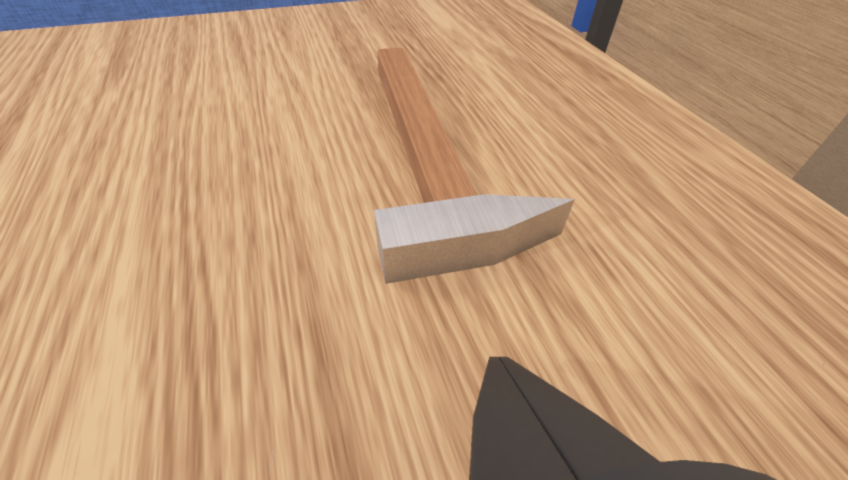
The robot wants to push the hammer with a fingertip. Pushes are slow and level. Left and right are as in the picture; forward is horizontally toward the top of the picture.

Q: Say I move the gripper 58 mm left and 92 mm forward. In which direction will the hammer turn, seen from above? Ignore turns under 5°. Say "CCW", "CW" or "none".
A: CW

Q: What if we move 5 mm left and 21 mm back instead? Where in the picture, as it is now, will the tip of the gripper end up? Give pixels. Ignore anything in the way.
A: [489, 419]

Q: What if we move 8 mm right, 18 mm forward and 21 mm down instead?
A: [504, 345]
